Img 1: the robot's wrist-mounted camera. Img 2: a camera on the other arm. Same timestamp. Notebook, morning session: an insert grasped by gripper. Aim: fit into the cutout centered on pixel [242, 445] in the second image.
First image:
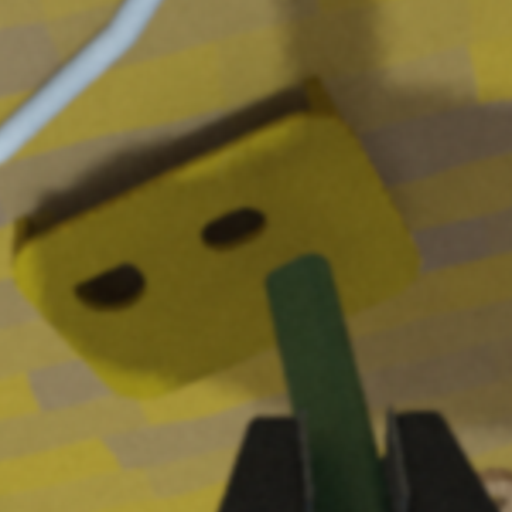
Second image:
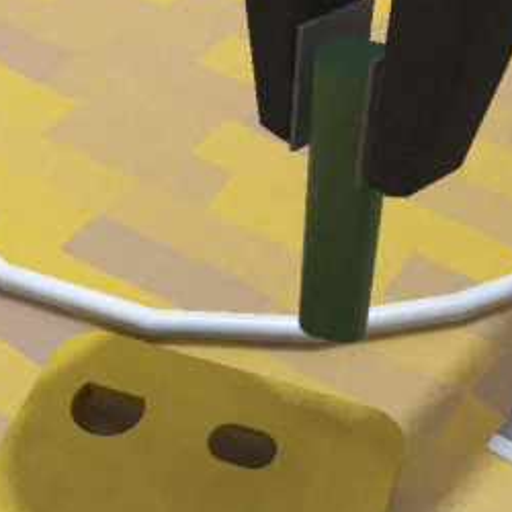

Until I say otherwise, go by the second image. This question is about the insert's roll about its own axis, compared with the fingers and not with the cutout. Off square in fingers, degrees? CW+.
-30°
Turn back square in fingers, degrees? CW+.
+30°
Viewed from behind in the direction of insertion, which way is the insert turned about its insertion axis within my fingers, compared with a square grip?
Anticlockwise
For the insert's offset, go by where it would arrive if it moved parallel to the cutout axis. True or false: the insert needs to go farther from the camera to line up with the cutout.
False
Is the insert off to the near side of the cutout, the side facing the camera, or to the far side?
far
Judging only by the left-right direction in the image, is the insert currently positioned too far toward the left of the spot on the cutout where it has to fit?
No
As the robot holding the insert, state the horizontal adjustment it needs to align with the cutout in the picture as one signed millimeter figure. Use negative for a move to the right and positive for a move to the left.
+14.2 mm
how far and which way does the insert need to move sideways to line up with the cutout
14.2 mm left
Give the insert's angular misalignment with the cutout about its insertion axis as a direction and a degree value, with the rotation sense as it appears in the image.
anticlockwise 4 deg
